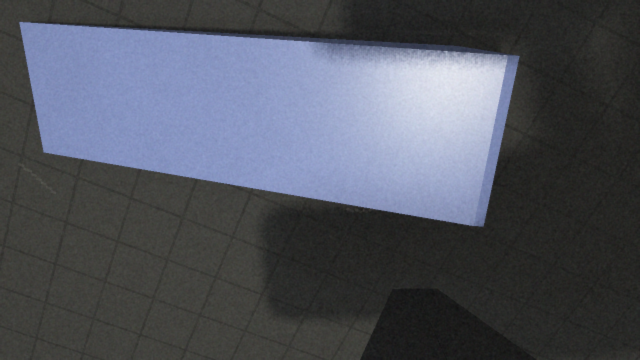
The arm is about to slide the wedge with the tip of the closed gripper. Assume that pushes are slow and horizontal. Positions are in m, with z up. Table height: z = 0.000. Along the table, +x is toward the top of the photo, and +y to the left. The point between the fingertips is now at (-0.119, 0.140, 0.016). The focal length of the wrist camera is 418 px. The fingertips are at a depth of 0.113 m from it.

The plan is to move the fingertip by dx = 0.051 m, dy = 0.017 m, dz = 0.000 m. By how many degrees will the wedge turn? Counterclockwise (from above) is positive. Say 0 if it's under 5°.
17
